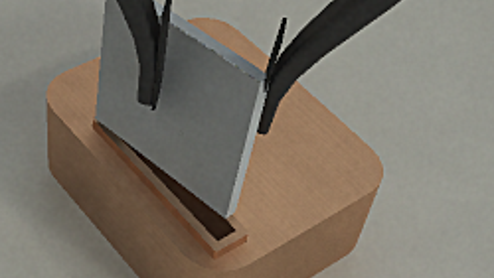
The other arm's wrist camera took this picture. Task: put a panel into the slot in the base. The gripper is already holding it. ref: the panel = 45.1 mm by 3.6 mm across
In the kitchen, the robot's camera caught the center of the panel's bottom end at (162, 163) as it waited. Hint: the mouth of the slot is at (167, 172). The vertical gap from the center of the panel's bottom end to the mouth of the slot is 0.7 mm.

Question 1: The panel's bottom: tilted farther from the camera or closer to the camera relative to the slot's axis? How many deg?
Closer, 2°
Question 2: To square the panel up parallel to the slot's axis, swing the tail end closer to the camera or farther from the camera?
Closer
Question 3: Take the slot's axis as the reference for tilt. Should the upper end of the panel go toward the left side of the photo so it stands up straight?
Yes
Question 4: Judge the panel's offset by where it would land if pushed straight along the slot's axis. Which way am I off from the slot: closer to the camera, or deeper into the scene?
Deeper into the scene.
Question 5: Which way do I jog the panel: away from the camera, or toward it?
toward
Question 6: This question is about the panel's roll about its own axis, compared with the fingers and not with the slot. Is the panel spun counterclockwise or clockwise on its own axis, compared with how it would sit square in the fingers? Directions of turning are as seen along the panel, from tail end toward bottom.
Clockwise
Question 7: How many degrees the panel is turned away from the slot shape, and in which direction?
10° counterclockwise
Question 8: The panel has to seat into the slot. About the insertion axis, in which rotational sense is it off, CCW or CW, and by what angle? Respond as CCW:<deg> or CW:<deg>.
CCW:10
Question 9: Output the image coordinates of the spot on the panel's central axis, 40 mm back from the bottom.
(183, 37)
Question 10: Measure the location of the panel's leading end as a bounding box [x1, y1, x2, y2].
[95, 113, 235, 219]
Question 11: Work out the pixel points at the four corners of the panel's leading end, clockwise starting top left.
(95, 118), (104, 113), (235, 212), (225, 219)
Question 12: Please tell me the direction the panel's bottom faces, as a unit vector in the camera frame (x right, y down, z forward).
[-0.06, 0.63, 0.78]
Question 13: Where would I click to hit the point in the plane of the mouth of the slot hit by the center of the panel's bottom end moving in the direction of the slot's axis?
(162, 165)
